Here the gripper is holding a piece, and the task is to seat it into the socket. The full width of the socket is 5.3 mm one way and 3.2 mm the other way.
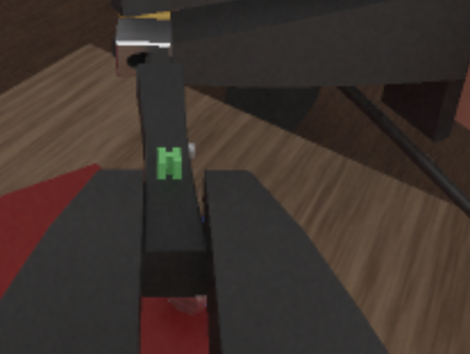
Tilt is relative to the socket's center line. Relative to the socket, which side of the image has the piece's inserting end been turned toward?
Left
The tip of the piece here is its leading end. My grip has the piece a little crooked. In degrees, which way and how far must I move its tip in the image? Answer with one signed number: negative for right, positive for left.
-2.4°
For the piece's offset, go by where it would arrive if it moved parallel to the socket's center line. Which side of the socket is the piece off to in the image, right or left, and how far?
Right, 2.5 mm
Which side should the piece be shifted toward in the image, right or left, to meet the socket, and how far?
Left, 2.5 mm
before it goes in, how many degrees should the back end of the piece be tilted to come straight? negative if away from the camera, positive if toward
-4.0°
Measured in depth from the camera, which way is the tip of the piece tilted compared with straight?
Away from the camera
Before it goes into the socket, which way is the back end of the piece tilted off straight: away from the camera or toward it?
The back end is tilted 4.0° toward the camera.
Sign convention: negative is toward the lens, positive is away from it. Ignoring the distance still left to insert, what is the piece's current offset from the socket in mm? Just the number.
-0.7
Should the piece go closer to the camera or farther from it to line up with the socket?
Farther
